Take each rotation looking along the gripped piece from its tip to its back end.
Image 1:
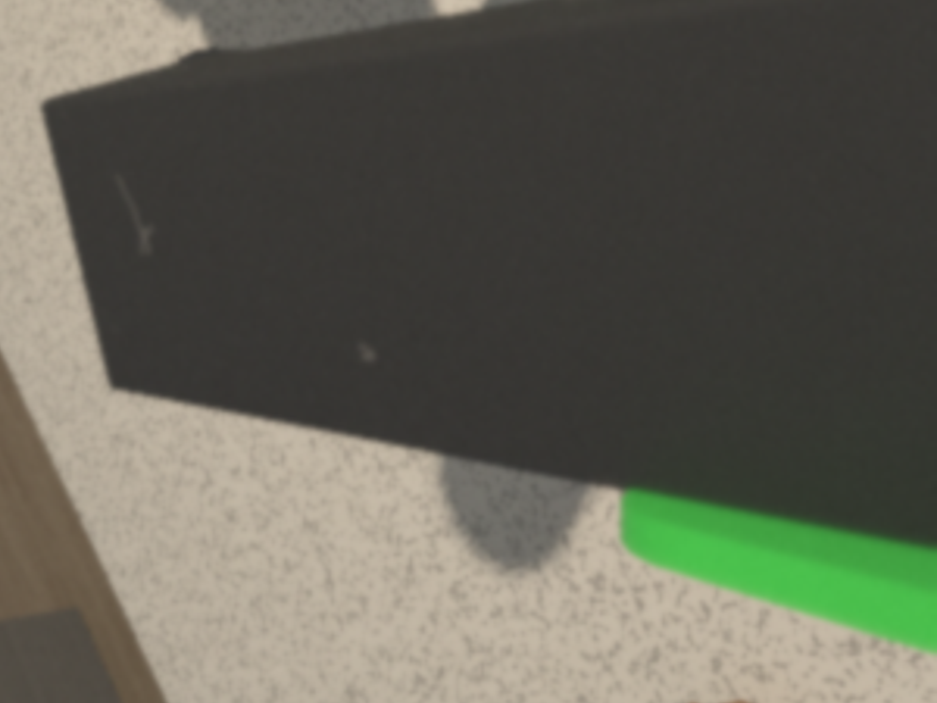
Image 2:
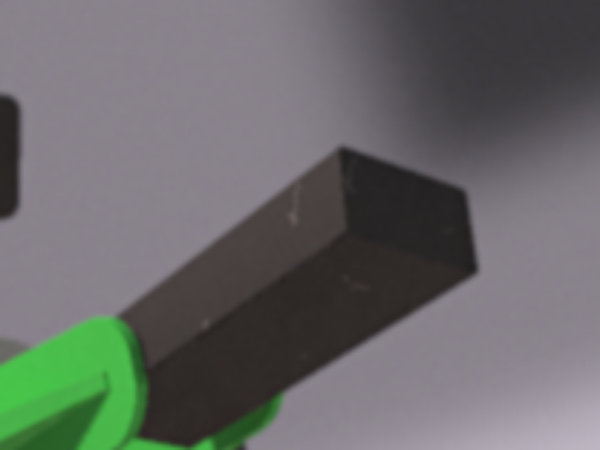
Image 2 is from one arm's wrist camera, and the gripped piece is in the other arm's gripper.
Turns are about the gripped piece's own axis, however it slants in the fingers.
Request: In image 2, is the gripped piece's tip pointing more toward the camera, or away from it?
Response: toward
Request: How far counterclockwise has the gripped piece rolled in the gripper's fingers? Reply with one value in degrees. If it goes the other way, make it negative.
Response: -16
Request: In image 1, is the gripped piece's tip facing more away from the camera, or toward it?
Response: away
